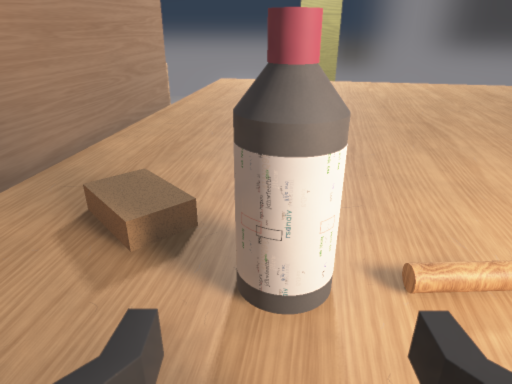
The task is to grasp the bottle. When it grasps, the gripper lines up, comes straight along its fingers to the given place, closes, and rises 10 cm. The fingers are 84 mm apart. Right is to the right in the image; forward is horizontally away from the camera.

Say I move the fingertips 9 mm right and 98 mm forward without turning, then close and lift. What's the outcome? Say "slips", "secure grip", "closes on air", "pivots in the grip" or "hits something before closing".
slips

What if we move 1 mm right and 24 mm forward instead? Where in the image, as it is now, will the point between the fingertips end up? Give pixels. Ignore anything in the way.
(283, 286)

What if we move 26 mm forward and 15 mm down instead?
(280, 312)
